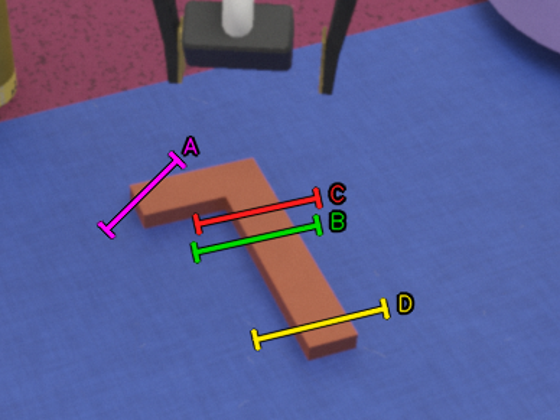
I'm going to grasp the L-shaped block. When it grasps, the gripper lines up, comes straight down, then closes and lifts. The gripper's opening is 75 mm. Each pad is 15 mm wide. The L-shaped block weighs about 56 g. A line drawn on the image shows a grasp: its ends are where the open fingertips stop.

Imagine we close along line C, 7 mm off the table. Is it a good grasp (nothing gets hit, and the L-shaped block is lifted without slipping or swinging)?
Yes.
